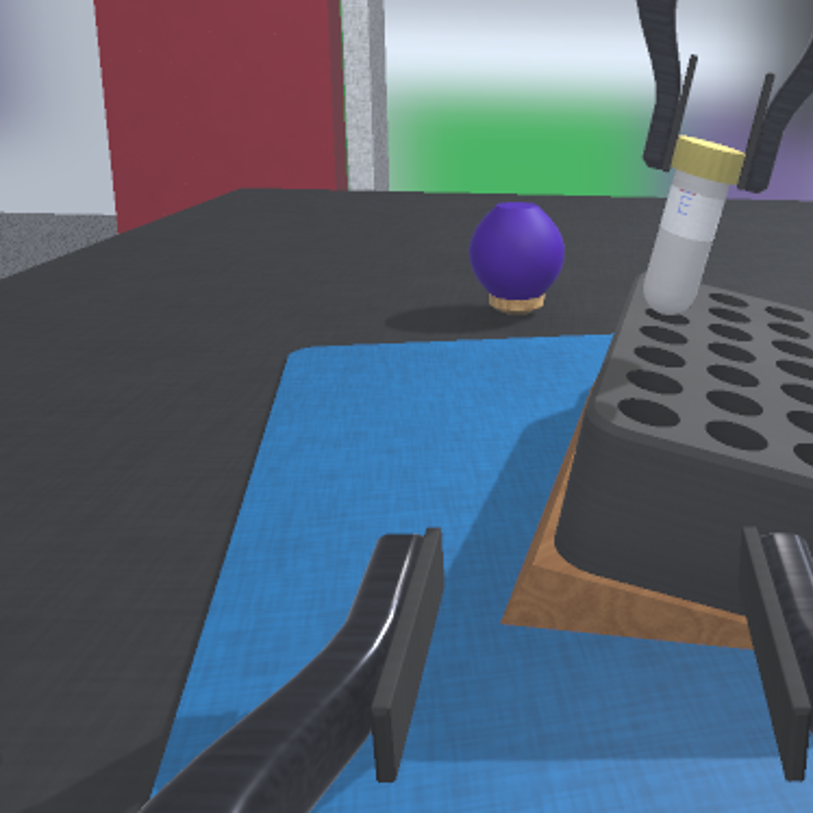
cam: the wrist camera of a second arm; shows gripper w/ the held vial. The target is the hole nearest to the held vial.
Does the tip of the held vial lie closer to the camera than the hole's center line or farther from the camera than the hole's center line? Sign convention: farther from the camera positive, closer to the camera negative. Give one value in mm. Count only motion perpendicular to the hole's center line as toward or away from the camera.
-2.9
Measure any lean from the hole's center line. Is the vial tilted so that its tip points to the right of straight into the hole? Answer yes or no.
no
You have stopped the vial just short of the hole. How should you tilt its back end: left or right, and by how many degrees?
Left, 2°
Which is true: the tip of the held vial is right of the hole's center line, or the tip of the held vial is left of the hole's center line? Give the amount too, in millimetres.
left, 2.3 mm
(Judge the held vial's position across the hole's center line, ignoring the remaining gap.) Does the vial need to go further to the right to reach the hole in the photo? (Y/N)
Y
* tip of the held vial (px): (662, 312)
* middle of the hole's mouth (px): (659, 356)
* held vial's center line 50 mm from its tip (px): (712, 145)
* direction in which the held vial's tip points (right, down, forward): [-0.25, 0.93, 0.26]
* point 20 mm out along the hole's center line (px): (675, 293)
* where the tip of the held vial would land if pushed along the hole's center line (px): (651, 357)
